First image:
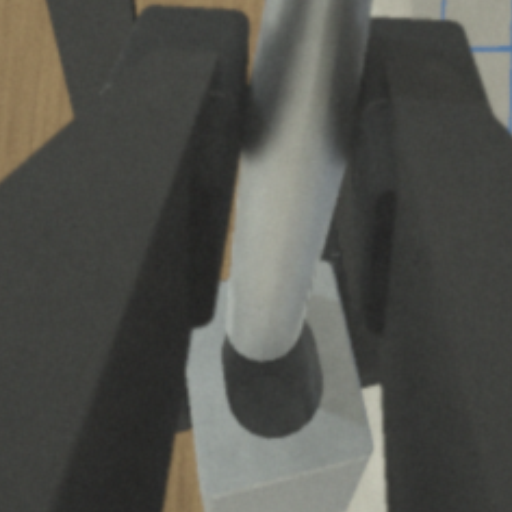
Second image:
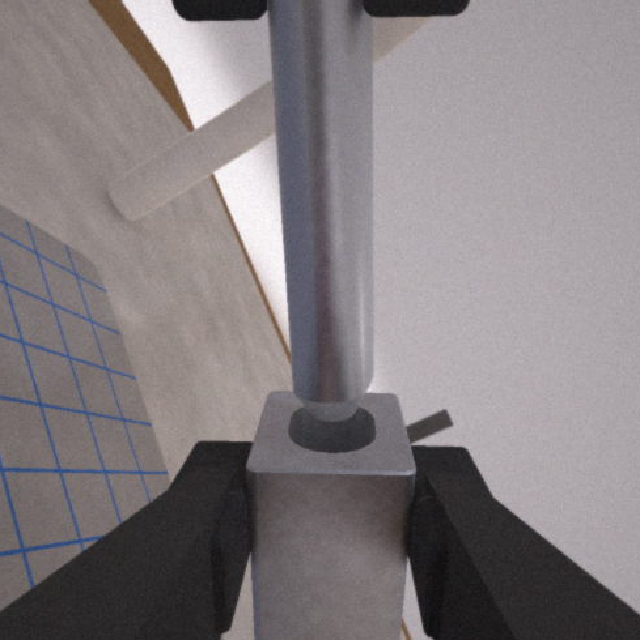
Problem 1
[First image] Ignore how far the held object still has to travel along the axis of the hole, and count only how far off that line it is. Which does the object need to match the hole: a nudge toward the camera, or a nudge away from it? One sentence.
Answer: It needs a nudge toward the camera.

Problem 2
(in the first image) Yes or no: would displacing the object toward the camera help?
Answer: Yes

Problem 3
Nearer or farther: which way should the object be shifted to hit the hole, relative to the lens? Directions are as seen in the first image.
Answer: Nearer

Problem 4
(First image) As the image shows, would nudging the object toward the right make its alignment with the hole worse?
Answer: No

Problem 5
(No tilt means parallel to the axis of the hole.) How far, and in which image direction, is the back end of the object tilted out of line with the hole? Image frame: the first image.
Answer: 3° to the right

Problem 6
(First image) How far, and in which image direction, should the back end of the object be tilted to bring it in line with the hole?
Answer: 3° to the left

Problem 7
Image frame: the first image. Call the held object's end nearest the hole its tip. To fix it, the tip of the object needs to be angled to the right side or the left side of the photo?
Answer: It needs to be angled to the right side.

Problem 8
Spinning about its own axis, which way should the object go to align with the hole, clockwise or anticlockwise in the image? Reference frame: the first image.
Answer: It should go anticlockwise.

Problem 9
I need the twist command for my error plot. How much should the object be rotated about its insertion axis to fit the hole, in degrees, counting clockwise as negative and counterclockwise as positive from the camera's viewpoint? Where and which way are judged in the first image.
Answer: 14°

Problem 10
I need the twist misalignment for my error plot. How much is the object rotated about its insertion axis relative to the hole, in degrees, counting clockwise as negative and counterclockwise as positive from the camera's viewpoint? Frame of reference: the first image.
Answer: -14°
